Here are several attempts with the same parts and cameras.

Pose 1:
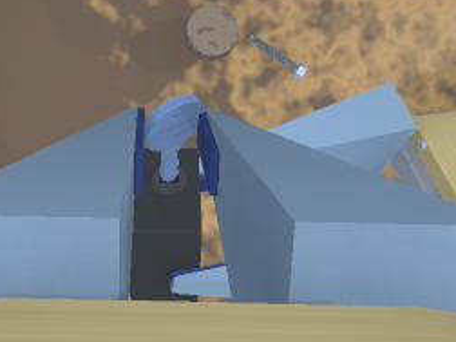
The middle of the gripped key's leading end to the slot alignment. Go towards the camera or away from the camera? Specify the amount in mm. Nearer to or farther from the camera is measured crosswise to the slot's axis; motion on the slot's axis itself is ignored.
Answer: Away, 2.3 mm

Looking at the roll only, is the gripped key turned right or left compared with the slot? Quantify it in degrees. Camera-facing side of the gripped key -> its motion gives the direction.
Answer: Right, 31°

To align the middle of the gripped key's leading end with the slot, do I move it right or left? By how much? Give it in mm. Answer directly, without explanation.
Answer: Left, 0.1 mm

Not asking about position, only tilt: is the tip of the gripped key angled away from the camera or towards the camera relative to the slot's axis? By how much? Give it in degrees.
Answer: 0°

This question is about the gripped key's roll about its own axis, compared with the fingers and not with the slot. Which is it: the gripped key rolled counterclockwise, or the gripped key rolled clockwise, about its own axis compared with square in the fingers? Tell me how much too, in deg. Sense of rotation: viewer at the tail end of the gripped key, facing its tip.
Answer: Counterclockwise, 31°
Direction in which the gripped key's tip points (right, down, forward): [0.00, 0.62, 0.78]

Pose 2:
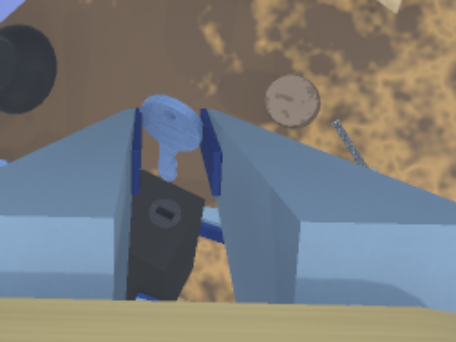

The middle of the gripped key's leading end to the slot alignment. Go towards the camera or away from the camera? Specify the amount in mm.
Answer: Away, 0.2 mm

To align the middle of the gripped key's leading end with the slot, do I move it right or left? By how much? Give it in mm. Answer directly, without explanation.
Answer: 0.0 mm

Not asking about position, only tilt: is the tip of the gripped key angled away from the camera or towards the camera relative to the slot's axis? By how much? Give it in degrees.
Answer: 0°
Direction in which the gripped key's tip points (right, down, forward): [0.01, 0.62, 0.79]

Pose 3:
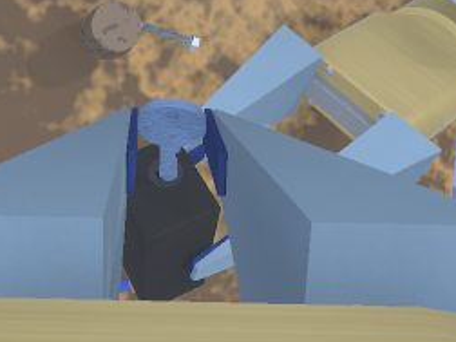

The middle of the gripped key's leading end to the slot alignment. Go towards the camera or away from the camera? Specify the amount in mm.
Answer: Away, 3.1 mm

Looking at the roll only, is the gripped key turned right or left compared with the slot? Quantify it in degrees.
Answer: Left, 30°

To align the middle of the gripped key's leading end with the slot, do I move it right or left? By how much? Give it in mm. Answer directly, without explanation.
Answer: Left, 1.1 mm

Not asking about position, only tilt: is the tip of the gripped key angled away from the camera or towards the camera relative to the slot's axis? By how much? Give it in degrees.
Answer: 0°

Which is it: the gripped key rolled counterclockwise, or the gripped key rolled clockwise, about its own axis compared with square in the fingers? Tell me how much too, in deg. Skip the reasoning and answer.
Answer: Clockwise, 3°
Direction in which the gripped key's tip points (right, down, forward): [0.01, 0.62, 0.79]

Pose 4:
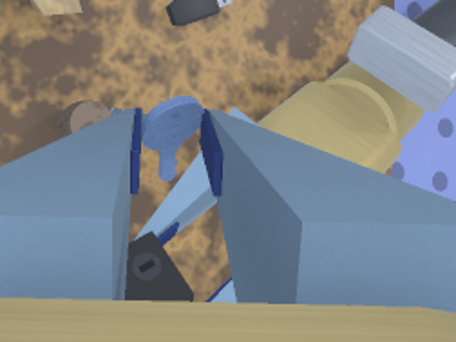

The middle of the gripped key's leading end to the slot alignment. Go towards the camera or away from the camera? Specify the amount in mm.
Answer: Towards, 5.5 mm

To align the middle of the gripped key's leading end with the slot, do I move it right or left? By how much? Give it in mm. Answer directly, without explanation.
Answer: Left, 6.4 mm

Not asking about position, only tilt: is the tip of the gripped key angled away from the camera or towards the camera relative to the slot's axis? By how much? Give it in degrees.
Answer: 0°
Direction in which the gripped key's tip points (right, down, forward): [0.00, 0.62, 0.78]

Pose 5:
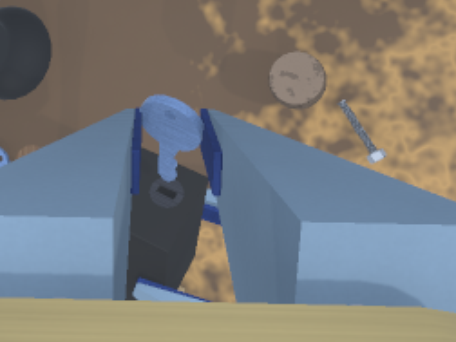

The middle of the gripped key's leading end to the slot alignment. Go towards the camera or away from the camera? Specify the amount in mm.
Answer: Away, 0.2 mm

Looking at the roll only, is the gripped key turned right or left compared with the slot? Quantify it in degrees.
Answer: 0°

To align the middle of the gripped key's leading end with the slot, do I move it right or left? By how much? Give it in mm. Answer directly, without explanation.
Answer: Right, 0.1 mm

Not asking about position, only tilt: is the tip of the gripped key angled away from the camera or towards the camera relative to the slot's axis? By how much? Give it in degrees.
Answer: 0°

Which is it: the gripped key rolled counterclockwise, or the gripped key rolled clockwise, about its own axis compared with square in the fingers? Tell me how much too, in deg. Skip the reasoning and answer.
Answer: Clockwise, 27°
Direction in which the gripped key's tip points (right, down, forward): [0.00, 0.62, 0.78]

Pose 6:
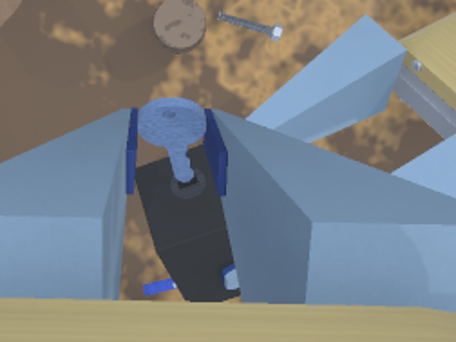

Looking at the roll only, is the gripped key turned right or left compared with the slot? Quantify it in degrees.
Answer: Left, 16°

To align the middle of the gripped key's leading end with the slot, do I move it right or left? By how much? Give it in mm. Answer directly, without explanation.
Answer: Right, 0.3 mm

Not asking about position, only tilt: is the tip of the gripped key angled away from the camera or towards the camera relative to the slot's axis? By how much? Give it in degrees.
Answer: Towards, 3°

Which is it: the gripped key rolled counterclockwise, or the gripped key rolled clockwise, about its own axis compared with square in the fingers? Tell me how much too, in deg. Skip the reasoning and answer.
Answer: Clockwise, 1°
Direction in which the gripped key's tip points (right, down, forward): [0.19, 0.63, 0.75]

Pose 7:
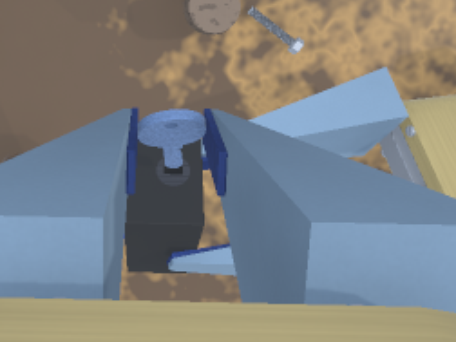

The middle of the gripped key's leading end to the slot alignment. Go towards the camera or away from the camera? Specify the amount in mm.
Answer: Away, 1.5 mm

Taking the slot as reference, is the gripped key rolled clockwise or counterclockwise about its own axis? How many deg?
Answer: Counterclockwise, 6°

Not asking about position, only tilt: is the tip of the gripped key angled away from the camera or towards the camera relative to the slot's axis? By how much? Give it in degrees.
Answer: Away, 4°

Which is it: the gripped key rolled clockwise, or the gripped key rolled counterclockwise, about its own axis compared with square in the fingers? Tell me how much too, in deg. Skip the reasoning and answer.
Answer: Counterclockwise, 6°
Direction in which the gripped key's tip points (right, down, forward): [0.08, 0.44, 0.89]

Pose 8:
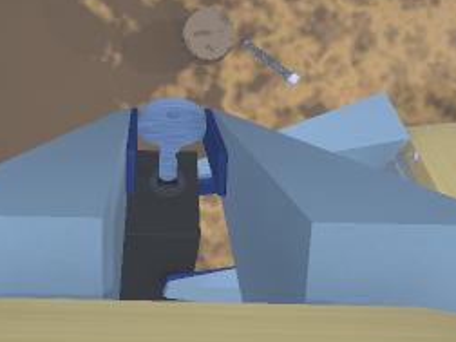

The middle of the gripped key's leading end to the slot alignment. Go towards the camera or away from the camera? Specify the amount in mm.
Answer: 0.0 mm

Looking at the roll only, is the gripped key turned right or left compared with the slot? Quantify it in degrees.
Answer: 0°

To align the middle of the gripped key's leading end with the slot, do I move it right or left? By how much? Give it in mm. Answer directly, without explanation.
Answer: 0.0 mm

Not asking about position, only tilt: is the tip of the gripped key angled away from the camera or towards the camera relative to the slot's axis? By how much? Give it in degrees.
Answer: 0°

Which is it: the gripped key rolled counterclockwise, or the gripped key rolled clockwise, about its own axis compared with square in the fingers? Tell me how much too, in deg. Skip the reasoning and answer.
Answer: 0°
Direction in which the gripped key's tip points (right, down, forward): [0.00, 0.62, 0.78]
